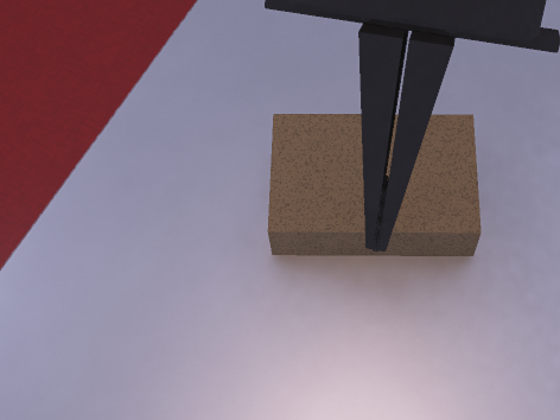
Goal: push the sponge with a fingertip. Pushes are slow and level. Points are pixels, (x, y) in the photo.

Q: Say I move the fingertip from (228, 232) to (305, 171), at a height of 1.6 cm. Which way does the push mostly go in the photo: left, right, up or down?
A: right

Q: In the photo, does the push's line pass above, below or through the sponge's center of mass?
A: Above it

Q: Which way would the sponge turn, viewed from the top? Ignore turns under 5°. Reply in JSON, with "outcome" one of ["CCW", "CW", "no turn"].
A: {"outcome": "CW"}
